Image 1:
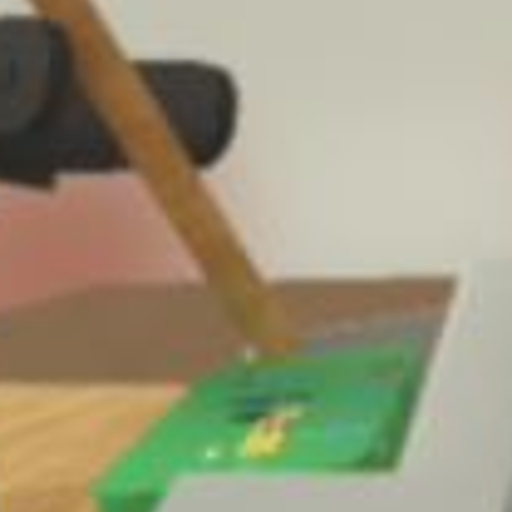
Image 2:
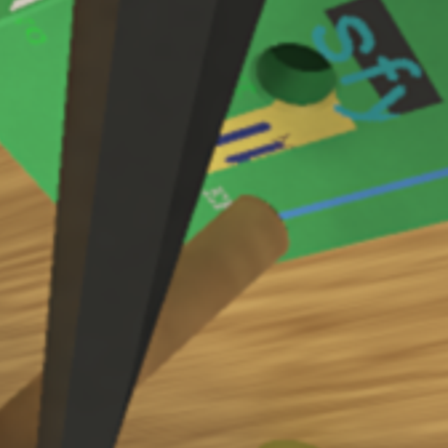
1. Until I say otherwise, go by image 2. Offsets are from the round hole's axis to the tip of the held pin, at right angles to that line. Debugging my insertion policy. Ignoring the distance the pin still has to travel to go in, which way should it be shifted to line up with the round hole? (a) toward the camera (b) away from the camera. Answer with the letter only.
a
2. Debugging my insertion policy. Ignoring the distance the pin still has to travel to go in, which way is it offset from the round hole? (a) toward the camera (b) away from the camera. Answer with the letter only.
b
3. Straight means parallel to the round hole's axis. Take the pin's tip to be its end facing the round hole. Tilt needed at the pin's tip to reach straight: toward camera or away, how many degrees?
Away, 4.6°
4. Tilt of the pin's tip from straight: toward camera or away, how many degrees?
Toward, 4.6°
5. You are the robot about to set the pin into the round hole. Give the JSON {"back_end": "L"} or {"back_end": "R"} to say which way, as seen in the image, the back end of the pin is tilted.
{"back_end": "L"}
